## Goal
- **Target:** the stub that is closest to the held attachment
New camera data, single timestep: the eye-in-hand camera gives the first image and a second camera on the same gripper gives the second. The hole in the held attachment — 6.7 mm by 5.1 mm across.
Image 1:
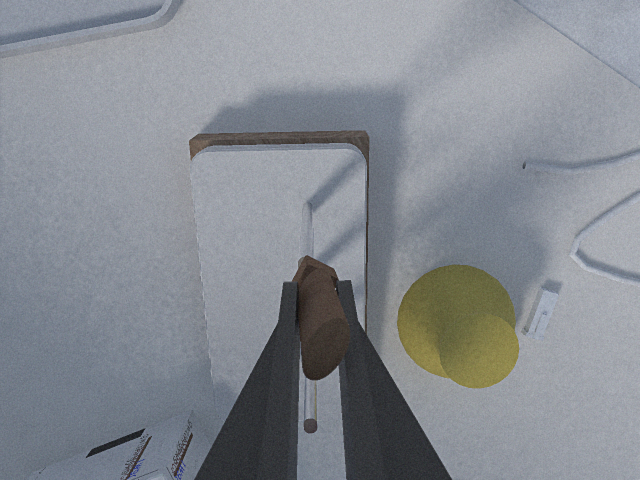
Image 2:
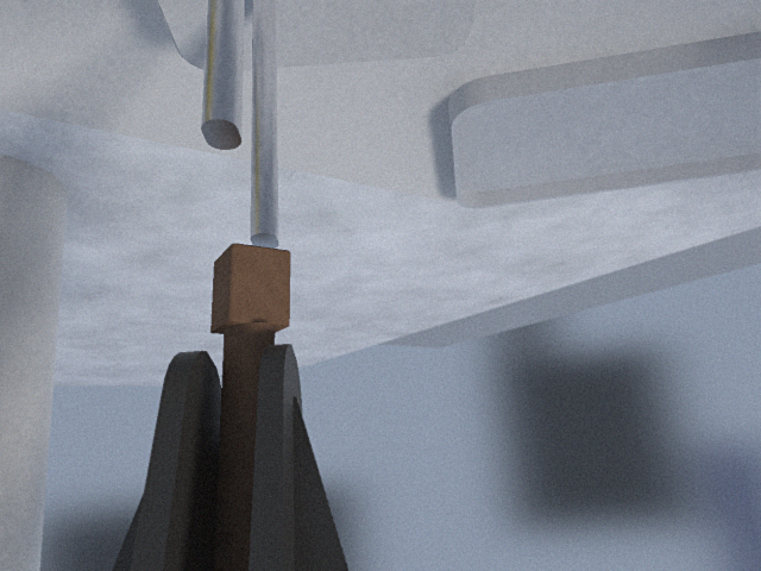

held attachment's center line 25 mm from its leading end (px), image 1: (316, 303)
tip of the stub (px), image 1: (305, 266)
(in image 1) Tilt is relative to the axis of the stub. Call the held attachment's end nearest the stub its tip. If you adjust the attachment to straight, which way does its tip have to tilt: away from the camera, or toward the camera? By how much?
Toward the camera, 9 degrees
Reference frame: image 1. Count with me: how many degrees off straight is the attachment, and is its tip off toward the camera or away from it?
9 degrees, away from the camera.
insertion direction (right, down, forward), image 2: [-0.08, -0.91, 0.41]
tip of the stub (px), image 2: (264, 241)
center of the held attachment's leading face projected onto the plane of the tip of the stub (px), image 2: (251, 235)
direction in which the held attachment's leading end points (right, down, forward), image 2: [-0.03, -0.97, 0.26]
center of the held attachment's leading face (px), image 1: (311, 278)
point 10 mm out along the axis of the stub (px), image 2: (264, 294)
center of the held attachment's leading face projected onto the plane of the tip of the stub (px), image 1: (311, 273)
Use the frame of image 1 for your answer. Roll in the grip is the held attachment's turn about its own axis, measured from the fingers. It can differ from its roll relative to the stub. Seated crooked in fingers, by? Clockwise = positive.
+29°
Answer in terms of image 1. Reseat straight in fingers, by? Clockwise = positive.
-29°
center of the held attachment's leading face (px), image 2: (251, 255)
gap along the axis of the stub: 4 mm
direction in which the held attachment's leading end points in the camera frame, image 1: [-0.07, -0.16, 0.98]
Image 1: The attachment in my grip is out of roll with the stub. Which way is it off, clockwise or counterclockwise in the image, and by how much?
Clockwise, by 30°.
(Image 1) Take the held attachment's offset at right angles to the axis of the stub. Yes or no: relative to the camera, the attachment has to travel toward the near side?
Yes
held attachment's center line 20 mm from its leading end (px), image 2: (247, 376)
